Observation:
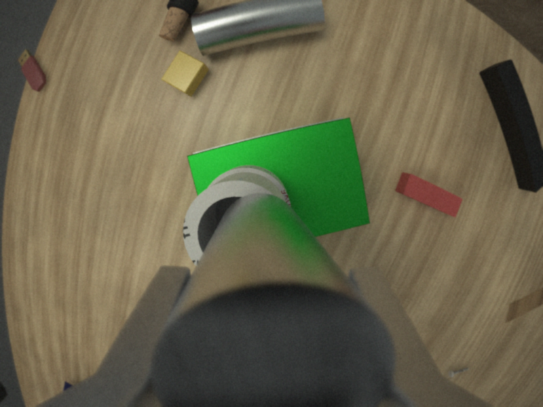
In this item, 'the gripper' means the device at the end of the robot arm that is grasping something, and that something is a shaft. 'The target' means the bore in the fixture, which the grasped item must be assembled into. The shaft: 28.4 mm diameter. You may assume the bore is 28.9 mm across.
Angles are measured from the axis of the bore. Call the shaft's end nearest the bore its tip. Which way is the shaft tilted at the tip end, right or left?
Left

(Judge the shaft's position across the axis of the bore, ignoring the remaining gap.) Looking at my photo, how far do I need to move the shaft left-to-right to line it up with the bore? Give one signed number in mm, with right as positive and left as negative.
-7.6 mm

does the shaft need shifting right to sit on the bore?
no

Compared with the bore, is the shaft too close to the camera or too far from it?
Too close

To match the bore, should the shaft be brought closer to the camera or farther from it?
Farther

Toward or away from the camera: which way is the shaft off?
Toward the camera

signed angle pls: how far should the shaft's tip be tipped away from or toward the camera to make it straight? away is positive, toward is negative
-3°

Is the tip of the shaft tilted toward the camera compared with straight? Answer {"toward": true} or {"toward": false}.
{"toward": false}
